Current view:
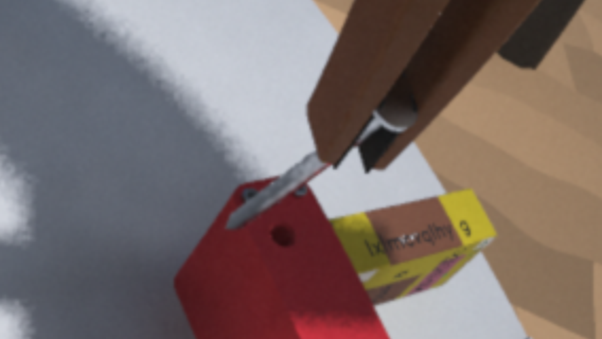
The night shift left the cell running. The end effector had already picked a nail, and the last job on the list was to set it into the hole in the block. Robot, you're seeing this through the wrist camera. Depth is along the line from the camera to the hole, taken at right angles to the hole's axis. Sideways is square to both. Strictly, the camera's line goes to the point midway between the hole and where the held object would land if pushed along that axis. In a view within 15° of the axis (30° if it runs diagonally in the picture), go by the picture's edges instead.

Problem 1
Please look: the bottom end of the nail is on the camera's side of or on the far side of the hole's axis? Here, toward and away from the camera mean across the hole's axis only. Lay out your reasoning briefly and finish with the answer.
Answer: Leading end at (227, 228), hole at (282, 234)
Gap along the axis ≈ 12.2 mm
Pushed straight in, it lands at (208, 254)
Its miss has a component of 63.1 px towards the camera
Scale that way ≈ 2.92 px/mm
Offset = 63.1 / 2.92 = 21.6 mm
=> Camera's side
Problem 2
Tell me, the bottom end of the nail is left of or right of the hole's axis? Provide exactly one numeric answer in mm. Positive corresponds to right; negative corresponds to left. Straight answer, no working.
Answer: -12.2
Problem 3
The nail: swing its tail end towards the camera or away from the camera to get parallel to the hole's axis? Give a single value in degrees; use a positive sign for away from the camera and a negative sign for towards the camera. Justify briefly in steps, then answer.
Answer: If it were straight, the nail would be seen about 42° from end-on
It's seen about 26° from end-on
Its tail end leans 42 - 26 = 16° towards the camera, so its leading end points away from the camera
=> 16
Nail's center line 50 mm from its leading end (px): (321, 157)
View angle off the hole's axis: 44°
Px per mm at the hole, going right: 3.7
